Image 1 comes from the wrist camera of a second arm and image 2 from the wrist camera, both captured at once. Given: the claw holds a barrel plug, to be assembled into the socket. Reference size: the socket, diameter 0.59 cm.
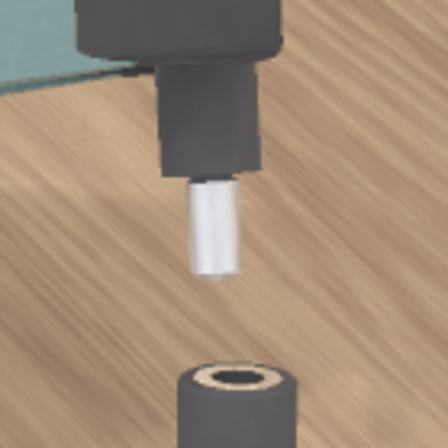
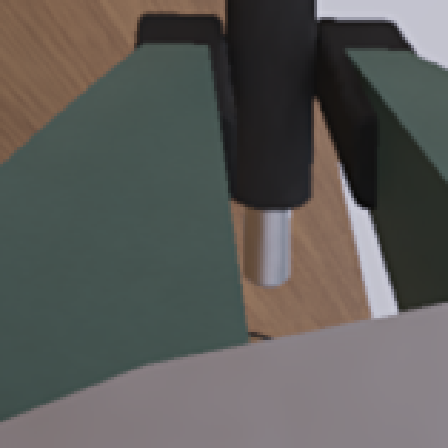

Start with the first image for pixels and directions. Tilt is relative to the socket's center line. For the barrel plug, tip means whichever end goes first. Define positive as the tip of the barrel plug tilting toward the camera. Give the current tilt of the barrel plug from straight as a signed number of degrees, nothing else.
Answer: 5

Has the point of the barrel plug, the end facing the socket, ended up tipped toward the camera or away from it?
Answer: Toward the camera

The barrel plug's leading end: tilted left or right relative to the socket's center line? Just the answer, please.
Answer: Right

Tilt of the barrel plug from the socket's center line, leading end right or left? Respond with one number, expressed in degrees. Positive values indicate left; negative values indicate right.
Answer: -4

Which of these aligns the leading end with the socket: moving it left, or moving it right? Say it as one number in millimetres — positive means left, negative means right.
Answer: -2.3

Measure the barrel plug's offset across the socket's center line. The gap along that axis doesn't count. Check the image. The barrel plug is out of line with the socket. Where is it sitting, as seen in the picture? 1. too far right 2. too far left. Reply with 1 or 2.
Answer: 2

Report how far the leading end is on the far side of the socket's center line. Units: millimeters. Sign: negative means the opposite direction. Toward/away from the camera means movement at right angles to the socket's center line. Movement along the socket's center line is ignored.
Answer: -0.8

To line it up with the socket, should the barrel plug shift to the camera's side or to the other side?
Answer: the other side
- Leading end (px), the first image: (217, 278)
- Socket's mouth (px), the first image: (237, 377)
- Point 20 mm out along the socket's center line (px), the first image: (240, 191)
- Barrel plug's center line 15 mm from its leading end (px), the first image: (209, 134)
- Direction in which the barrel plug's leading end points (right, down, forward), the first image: [0.07, 0.99, 0.10]
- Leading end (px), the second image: (265, 279)
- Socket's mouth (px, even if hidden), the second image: (251, 357)
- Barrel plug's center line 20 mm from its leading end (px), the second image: (268, 116)
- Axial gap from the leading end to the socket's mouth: 10.9 mm
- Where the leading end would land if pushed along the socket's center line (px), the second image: (255, 368)
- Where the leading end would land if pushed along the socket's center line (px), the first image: (216, 378)

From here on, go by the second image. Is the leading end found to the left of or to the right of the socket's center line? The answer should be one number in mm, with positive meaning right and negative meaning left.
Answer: 0.7
